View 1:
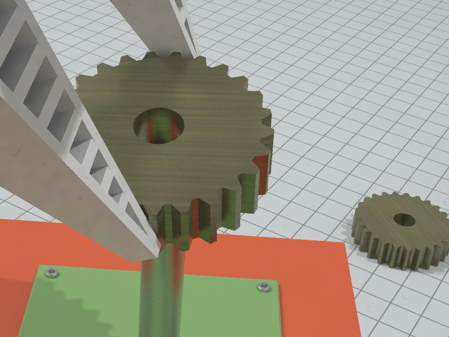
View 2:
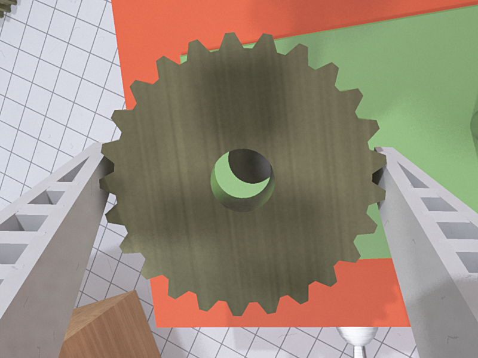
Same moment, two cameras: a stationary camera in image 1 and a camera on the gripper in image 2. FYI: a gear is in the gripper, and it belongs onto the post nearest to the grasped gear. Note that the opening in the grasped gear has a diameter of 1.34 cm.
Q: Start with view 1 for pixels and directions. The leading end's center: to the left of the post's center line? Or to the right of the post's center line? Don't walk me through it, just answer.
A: Left

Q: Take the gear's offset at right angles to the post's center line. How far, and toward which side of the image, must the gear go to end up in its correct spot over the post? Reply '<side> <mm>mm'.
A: right 2mm

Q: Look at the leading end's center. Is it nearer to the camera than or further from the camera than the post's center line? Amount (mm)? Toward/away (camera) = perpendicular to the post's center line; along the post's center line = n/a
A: 0 mm

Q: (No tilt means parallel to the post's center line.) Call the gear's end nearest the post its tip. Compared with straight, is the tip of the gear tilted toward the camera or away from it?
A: The tip is tilted 14.4° away from the camera.

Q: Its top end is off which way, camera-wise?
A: Toward the camera.
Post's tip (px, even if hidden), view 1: (166, 200)
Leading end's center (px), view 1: (161, 165)
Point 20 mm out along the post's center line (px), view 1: (169, 139)
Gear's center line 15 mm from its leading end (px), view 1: (158, 126)
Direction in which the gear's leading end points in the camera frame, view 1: [-0.02, 0.67, 0.74]
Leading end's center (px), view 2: (242, 170)
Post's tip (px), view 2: (252, 159)
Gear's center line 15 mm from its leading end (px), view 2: (242, 180)
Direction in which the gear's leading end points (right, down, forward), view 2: [0.01, -0.16, 0.99]
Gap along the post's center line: 12 mm
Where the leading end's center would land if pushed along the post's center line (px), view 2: (254, 165)
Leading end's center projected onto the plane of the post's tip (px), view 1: (159, 200)
